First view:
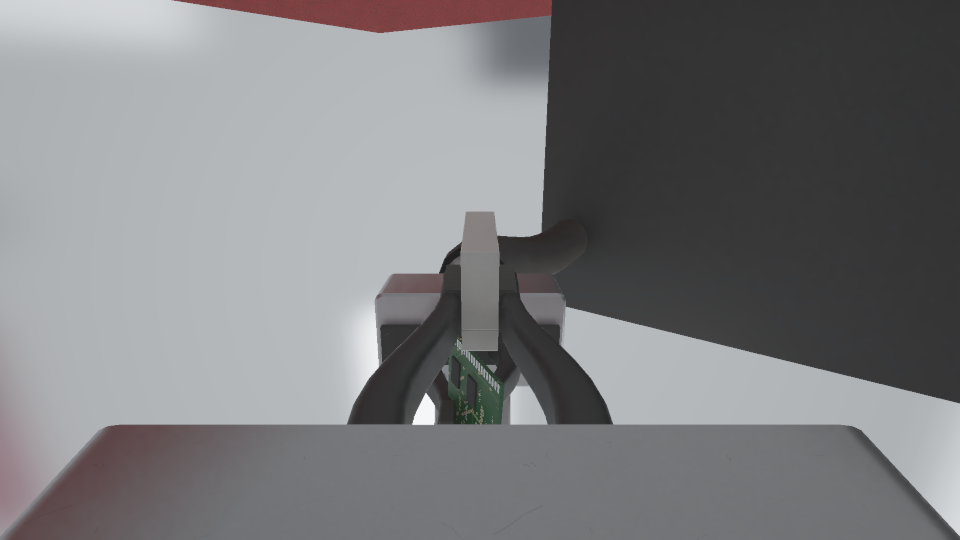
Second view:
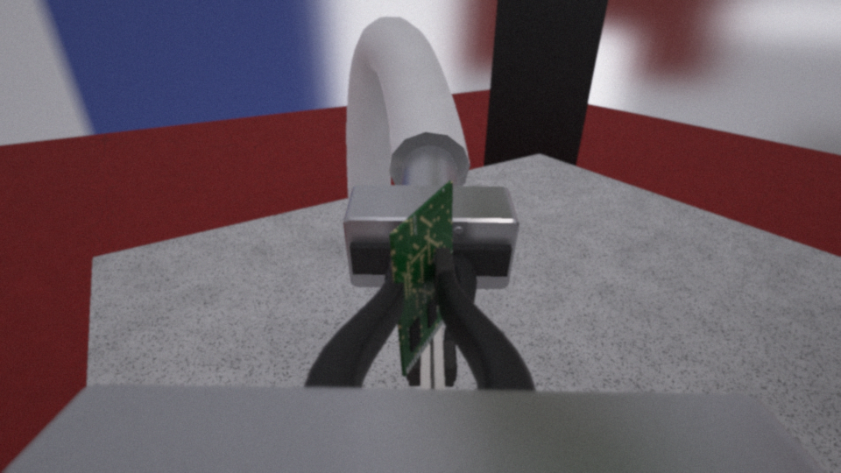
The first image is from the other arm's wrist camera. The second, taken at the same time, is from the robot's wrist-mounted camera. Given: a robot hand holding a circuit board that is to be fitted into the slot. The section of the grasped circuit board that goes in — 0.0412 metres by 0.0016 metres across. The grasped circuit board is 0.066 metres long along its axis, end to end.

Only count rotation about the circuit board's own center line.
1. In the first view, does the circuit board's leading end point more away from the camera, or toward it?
Toward
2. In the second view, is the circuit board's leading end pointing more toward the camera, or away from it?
Away
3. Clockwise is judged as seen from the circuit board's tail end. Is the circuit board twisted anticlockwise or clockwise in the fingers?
Clockwise
